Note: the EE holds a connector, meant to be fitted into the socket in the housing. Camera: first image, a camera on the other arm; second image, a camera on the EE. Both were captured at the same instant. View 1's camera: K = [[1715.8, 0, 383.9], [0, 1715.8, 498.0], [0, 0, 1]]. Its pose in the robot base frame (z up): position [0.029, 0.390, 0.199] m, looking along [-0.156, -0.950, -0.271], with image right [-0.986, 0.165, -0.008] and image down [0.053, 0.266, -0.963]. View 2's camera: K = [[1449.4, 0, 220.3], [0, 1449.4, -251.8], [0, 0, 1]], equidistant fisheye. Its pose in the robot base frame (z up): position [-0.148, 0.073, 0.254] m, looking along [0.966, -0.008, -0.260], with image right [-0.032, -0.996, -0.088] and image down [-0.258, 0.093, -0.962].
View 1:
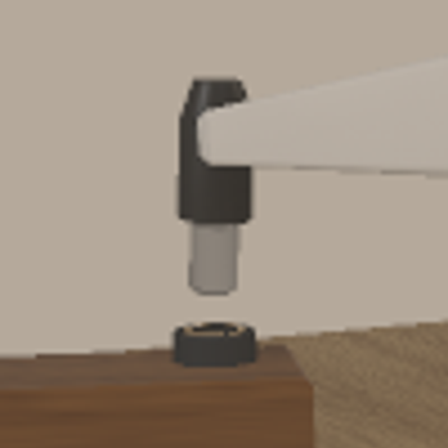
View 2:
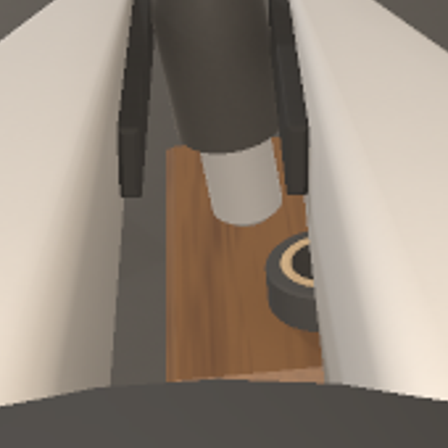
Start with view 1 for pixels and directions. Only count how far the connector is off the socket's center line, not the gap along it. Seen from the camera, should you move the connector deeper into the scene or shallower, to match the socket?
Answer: Deeper

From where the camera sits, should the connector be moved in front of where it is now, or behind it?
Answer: behind

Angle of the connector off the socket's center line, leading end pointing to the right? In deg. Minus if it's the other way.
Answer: -3

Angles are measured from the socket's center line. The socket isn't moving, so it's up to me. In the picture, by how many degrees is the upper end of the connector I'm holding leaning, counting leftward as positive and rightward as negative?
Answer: -3°

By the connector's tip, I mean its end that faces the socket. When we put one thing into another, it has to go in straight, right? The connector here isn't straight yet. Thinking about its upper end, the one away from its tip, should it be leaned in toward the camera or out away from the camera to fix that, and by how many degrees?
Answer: Out away from the camera, 5 degrees.

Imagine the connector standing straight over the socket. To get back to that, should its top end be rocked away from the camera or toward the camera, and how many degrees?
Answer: Away from the camera, 5 degrees.

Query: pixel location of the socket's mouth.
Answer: [214, 329]

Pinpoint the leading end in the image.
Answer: [213, 292]

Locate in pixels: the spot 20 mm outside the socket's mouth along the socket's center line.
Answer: [210, 225]

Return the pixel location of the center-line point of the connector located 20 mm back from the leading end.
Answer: [215, 184]

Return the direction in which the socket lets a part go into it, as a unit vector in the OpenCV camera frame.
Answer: [0.01, 0.96, 0.27]

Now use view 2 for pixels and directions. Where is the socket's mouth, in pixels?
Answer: [326, 260]

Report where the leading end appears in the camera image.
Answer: [249, 211]

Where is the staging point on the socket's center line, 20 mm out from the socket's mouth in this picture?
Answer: [317, 131]

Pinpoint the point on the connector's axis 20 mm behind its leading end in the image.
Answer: [222, 81]

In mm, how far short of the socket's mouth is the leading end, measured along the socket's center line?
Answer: 9 mm

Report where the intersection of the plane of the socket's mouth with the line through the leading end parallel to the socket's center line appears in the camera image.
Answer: [254, 265]

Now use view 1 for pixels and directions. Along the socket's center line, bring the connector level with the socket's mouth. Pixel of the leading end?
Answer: [214, 338]
